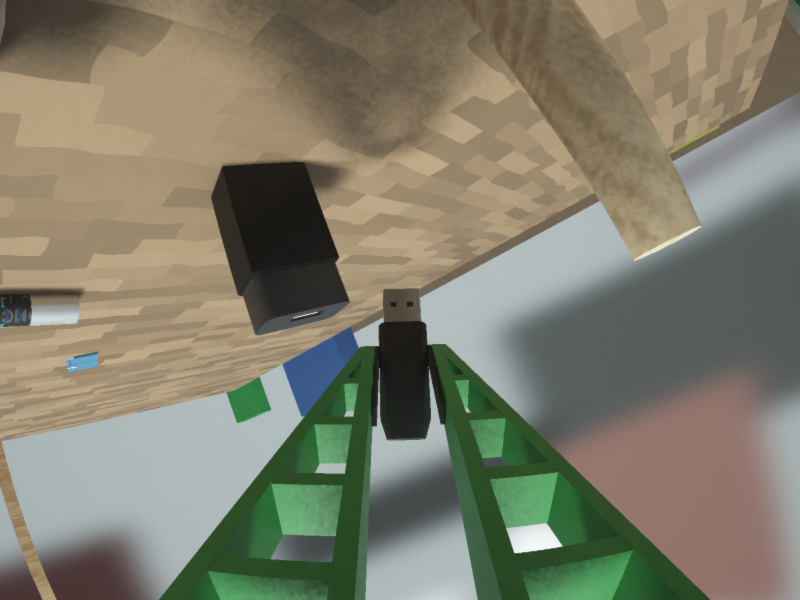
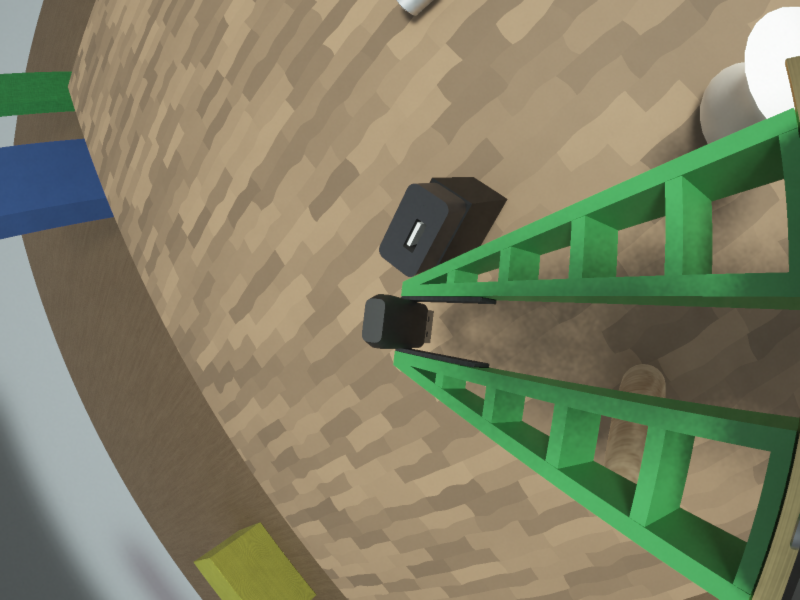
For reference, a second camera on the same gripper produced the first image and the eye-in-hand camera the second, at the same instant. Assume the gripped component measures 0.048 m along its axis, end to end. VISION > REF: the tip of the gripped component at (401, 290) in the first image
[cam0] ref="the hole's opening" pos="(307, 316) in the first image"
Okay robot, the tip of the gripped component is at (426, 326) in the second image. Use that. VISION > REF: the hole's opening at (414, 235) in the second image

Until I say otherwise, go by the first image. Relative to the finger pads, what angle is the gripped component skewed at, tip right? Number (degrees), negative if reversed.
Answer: 0
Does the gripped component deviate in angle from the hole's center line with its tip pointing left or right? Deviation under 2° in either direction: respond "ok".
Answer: Right
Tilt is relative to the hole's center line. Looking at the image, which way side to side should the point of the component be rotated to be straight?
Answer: Left
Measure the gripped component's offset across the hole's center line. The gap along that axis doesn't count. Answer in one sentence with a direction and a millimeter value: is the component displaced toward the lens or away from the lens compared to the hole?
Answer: It is displaced 6 mm toward the lens.
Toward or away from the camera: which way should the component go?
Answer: Away from the camera
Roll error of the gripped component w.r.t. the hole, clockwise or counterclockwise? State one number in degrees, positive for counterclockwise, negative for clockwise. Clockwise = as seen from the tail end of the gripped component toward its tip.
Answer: 32
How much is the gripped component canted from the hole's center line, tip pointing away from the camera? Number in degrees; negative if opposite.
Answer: 12
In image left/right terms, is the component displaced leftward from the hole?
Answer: No
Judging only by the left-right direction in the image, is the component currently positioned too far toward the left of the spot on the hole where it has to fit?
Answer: No
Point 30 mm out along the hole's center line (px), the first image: (338, 399)
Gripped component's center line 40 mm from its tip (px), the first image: (405, 412)
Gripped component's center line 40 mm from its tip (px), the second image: (384, 321)
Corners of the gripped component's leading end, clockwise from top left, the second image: (422, 309), (434, 310), (430, 343), (418, 342)
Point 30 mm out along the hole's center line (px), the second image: (365, 248)
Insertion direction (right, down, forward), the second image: [0.54, -0.25, 0.81]
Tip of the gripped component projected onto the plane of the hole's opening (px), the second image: (432, 322)
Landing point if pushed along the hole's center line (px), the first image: (395, 278)
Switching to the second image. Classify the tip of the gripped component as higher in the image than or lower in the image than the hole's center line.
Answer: Lower
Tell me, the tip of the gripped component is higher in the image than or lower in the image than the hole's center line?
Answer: Lower
